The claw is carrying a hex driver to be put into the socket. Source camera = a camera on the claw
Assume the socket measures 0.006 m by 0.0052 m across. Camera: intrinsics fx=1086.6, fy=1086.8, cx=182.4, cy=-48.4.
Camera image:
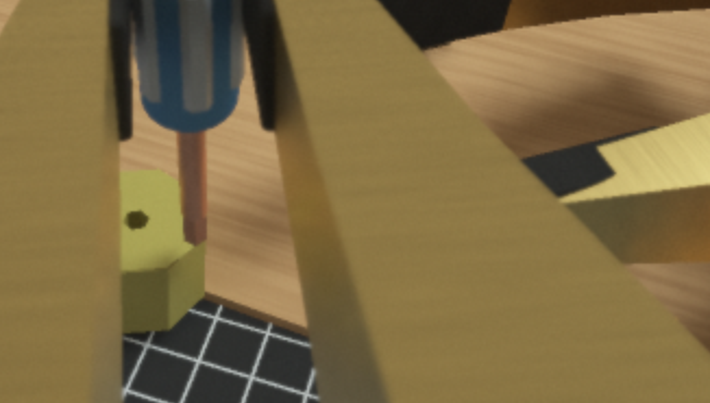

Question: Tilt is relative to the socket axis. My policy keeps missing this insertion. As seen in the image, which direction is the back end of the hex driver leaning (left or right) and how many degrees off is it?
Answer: Left, 2 degrees
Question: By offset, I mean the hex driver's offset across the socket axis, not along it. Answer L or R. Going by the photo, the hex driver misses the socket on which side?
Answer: R
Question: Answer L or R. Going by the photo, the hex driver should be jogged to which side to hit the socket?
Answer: L
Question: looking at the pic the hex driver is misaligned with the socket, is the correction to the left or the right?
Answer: to the left
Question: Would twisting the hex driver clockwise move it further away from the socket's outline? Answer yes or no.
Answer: No
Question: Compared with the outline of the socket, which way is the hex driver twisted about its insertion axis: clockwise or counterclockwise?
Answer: It's twisted counterclockwise.
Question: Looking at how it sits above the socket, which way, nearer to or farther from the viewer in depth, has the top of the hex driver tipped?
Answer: Toward the viewer
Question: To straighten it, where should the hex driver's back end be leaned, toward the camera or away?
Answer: It should be leaned away from the camera.
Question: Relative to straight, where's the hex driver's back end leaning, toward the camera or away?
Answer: It's leaning toward the camera.
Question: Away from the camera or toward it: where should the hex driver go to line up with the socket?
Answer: Away from it
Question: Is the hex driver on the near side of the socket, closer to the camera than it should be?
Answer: Yes
